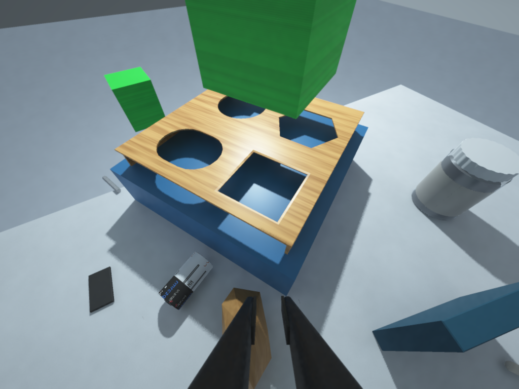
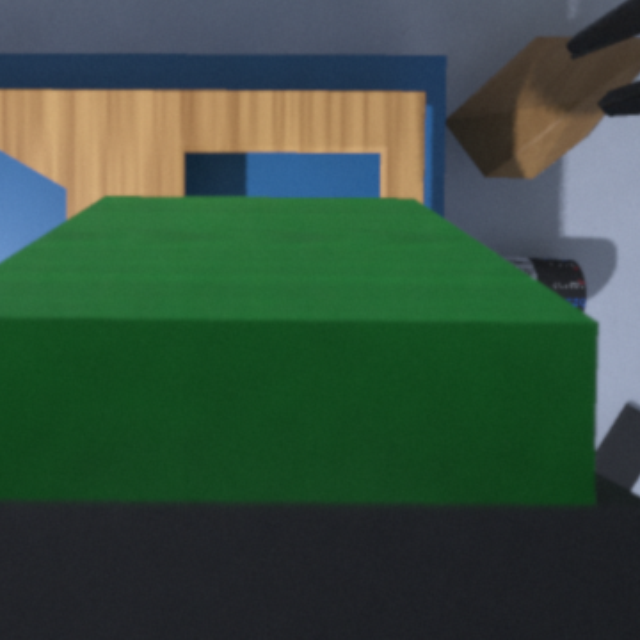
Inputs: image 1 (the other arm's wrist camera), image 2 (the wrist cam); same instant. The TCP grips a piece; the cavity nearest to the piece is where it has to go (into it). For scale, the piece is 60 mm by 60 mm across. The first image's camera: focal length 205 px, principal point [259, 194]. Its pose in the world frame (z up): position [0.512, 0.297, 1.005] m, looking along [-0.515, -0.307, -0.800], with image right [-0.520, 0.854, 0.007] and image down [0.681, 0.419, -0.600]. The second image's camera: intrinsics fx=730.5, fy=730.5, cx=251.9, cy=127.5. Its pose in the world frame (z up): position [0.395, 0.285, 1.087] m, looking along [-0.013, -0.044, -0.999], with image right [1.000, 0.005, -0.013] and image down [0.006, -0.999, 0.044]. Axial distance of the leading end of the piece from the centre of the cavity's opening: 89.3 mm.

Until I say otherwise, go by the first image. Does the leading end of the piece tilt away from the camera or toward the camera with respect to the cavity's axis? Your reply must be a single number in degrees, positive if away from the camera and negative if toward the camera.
0.0
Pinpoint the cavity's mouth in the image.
[264, 181]
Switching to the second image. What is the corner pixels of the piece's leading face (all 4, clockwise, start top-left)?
[105, 195], [413, 197], [409, 500], [106, 496]
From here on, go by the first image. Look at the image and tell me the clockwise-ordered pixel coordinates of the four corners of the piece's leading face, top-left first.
[203, 87], [256, 54], [335, 73], [296, 119]
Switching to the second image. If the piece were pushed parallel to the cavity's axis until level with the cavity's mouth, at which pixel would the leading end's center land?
[259, 251]
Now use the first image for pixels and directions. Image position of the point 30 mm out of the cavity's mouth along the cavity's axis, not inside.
[264, 158]
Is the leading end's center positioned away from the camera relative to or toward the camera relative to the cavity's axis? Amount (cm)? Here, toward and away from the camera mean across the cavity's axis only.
Away, 0.6 cm
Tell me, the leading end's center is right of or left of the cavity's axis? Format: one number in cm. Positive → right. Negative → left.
0.3
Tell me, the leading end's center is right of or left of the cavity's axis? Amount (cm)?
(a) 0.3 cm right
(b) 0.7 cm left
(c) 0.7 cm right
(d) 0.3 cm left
a
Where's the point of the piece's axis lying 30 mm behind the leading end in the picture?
[276, 17]
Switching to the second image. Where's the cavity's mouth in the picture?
[281, 250]
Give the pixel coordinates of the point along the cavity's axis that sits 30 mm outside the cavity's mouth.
[284, 273]
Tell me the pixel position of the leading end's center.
[258, 348]
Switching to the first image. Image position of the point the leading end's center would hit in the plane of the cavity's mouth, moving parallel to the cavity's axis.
[267, 176]
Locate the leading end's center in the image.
[272, 80]
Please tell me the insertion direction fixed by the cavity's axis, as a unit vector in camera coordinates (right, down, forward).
[-0.01, 0.60, 0.80]
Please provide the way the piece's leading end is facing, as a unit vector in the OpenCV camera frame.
[-0.01, 0.60, 0.80]
